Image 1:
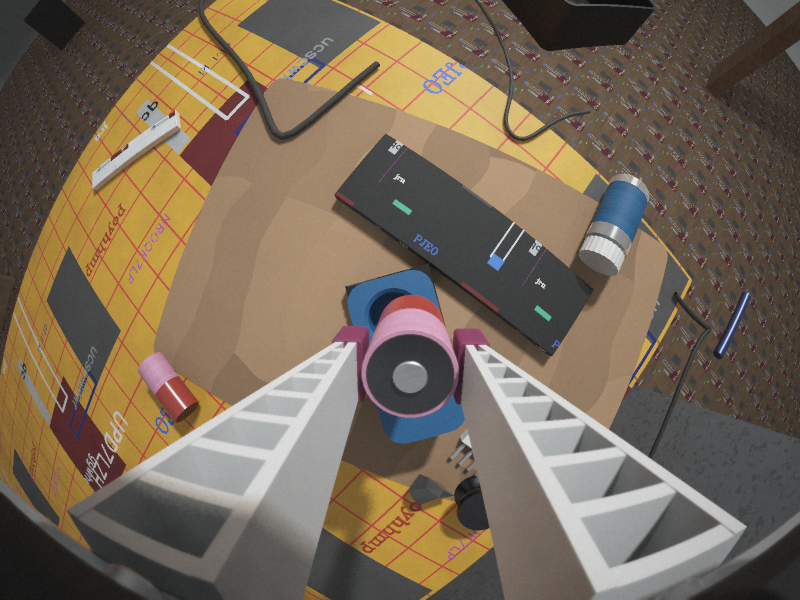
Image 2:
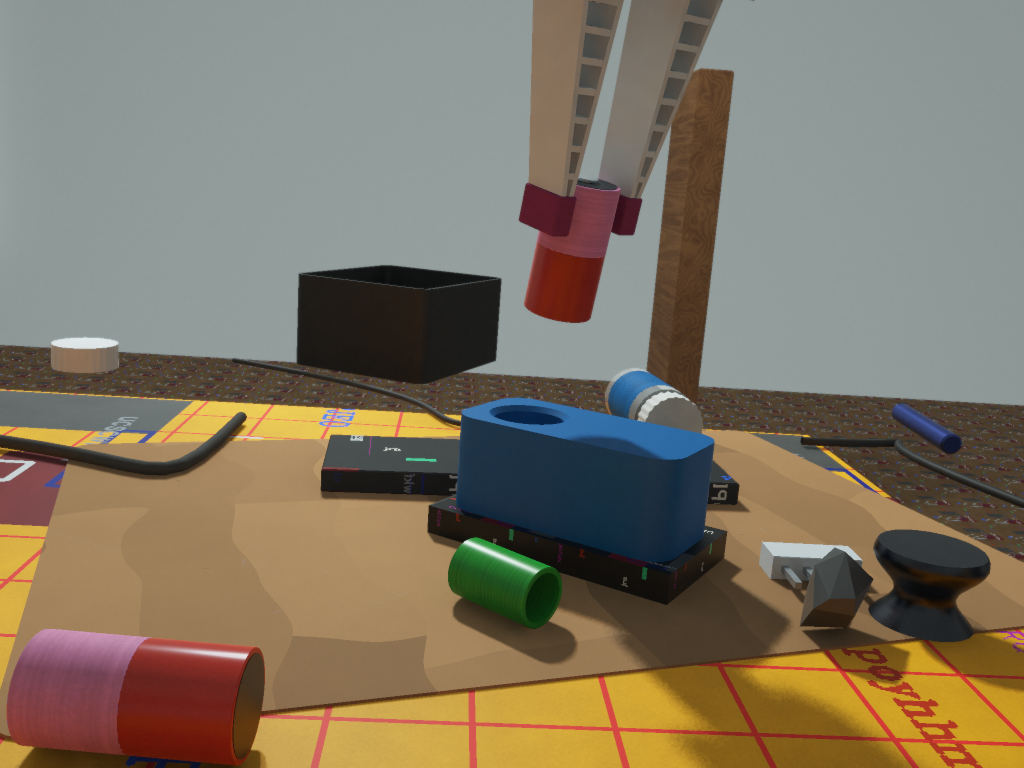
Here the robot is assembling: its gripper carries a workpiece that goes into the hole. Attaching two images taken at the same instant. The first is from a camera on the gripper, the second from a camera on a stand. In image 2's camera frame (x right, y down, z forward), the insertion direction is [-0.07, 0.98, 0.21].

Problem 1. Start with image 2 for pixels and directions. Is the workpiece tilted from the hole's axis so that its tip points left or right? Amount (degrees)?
7 degrees left

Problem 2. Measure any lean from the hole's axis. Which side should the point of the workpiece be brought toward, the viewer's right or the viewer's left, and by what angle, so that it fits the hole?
The viewer's right, 7°

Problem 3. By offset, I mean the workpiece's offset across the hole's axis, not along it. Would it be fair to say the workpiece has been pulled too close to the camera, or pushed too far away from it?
pushed

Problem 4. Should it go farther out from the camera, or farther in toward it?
Farther in toward the camera, 4.4 mm.

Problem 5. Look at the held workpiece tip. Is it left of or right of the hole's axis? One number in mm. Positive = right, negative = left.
7.5

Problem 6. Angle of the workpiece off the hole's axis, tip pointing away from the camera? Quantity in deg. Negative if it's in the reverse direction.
10

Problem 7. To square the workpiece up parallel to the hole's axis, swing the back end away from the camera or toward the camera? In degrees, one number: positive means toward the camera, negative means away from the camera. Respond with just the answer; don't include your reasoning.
-10
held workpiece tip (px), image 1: [411, 326]
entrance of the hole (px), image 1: [393, 317]
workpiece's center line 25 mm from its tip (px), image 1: [410, 346]
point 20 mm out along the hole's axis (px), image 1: [392, 319]
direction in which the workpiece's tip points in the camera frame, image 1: [0.01, -0.19, 0.98]
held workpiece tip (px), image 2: [557, 311]
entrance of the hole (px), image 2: [529, 414]
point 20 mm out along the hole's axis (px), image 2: [533, 363]
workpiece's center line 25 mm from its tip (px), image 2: [571, 247]
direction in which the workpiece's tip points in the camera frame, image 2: [-0.19, 0.91, 0.37]
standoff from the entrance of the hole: 40.0 mm
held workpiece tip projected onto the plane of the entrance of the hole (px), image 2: [548, 413]
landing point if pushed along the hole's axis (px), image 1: [409, 321]

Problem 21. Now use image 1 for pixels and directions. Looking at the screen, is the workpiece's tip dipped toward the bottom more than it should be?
No
